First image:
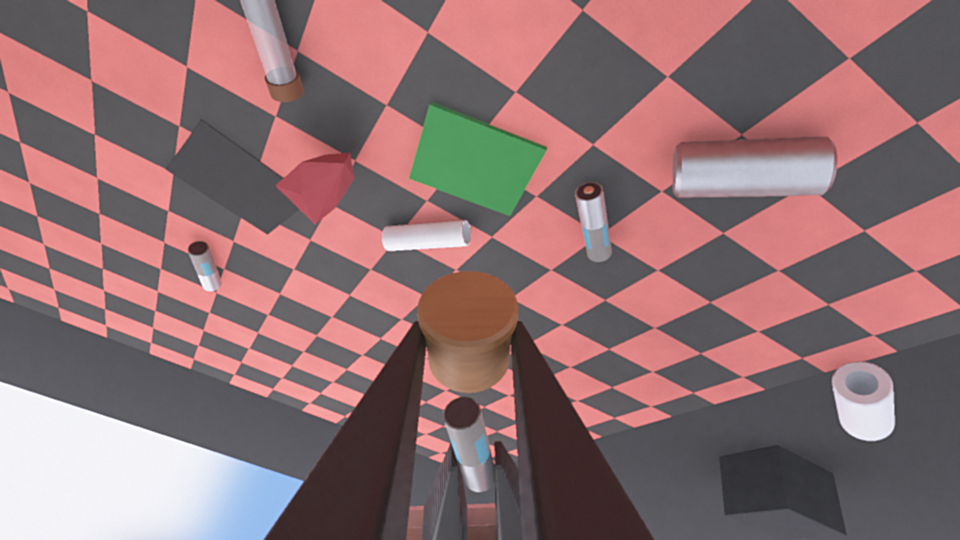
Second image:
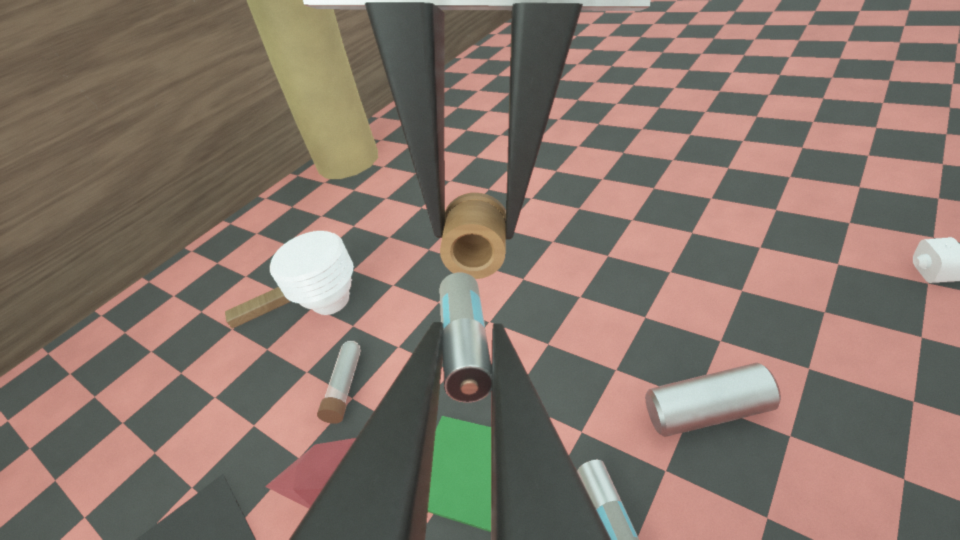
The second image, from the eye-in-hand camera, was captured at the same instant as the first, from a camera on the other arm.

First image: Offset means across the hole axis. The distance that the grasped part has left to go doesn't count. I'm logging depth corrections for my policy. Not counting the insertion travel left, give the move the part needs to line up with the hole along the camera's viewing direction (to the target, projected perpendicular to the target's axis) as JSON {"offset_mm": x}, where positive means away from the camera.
{"offset_mm": 3.2}
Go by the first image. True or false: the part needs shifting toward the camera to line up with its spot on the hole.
False
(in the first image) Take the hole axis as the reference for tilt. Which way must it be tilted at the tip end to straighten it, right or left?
right
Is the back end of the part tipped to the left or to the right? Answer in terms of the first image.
right
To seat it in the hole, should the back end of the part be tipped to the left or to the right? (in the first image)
left
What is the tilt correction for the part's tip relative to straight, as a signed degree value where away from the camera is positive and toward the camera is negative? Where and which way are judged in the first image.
-4°
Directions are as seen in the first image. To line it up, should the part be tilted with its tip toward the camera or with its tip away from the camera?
Tilt it 4° with its tip toward the camera.
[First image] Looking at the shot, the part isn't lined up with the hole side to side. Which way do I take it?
Right
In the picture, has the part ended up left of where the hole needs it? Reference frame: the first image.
Yes
